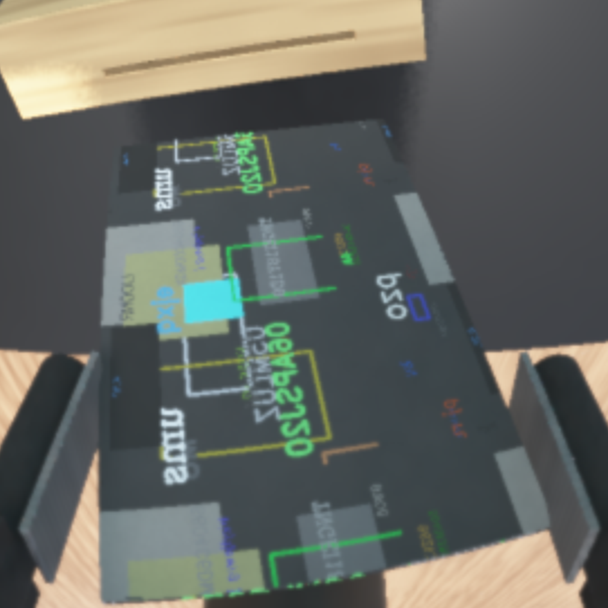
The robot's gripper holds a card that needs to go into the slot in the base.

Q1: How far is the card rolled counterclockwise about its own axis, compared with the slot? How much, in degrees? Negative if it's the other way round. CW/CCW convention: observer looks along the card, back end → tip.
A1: -9
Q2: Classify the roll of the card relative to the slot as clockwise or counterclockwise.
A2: Clockwise
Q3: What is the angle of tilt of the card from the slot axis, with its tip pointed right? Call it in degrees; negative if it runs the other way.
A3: -10
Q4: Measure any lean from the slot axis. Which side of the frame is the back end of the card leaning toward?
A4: Right
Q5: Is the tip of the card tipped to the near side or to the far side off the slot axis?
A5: Far side
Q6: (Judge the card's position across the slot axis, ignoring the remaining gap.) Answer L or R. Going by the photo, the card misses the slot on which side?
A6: R
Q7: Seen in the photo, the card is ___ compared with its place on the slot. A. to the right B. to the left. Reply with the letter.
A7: A
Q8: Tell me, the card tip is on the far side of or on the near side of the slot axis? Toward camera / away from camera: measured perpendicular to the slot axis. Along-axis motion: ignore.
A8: Far side
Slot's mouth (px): (224,54)
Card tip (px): (249,133)
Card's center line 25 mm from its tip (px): (265,220)
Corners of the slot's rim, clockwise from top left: (105,69), (350,32), (351,39), (107,76)
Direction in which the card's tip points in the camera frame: [-0.17, -0.61, 0.78]
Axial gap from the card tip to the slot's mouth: 17 mm
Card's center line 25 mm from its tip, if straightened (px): (239,224)
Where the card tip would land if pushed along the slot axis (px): (255,85)
